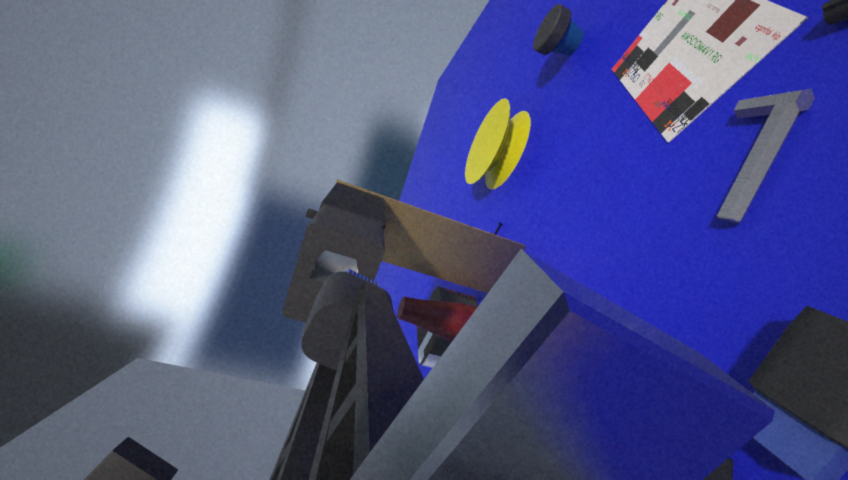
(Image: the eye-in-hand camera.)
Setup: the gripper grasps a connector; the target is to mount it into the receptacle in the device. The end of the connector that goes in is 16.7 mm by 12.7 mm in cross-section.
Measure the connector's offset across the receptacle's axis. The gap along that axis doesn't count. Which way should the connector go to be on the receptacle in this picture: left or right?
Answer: left

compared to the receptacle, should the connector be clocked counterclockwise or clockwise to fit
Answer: counterclockwise

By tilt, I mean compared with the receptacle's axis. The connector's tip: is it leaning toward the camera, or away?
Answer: away

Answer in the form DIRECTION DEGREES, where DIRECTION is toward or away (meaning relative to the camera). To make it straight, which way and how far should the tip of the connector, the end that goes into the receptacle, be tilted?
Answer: toward 5

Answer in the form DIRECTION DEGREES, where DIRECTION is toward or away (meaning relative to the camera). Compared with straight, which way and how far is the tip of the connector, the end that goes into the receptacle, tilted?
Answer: away 5

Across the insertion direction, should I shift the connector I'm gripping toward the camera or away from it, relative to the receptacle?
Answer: I should shift it toward the camera.

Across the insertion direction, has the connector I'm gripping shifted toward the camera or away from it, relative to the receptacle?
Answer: It has shifted away from the camera.

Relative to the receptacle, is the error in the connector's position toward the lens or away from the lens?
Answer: Away from the lens
